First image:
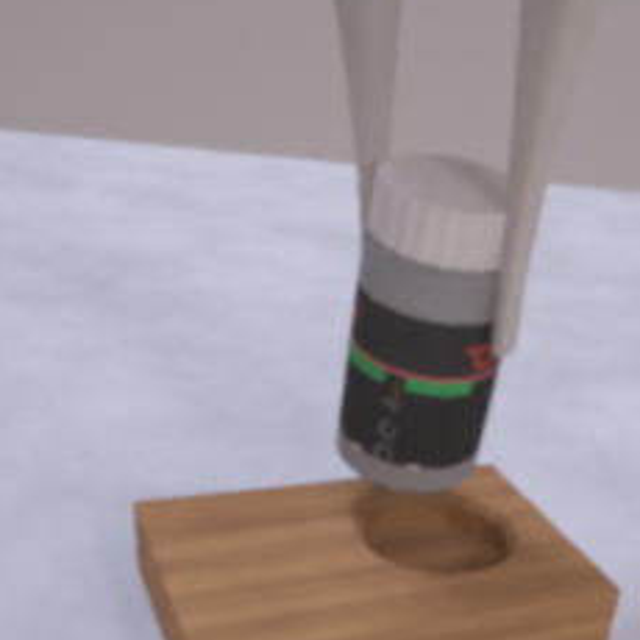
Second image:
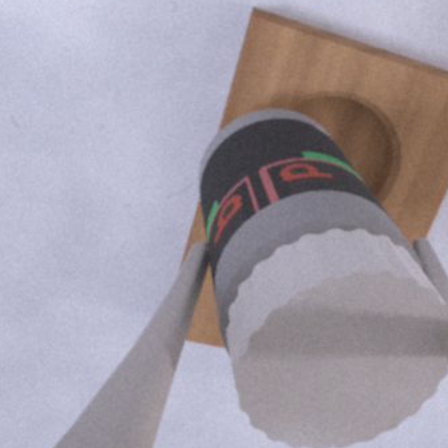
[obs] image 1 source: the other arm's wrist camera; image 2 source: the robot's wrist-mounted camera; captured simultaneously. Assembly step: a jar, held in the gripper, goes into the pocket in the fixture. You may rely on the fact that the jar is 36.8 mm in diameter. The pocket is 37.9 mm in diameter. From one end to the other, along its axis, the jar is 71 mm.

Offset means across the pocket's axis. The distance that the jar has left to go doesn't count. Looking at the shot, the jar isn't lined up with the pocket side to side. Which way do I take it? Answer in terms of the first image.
Right

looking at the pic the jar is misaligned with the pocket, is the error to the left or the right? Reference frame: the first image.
to the left

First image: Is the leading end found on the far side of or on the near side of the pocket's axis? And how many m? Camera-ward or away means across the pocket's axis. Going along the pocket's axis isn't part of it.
far side, 0.014 m

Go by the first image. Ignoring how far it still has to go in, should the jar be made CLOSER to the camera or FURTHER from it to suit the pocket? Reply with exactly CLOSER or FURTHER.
CLOSER

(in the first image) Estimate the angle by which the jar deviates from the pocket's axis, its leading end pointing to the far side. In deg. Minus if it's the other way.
7

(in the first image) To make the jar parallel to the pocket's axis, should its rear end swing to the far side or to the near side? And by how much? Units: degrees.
far side, 7°
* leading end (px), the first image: [405, 456]
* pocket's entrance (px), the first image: [436, 529]
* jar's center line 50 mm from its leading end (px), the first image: [439, 273]
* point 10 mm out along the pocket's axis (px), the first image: [441, 495]
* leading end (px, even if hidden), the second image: [270, 174]
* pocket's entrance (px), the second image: [329, 162]
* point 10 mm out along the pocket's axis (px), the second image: [333, 176]
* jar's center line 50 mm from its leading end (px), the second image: [317, 288]
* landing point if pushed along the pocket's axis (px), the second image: [268, 156]
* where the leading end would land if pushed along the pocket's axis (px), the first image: [400, 499]
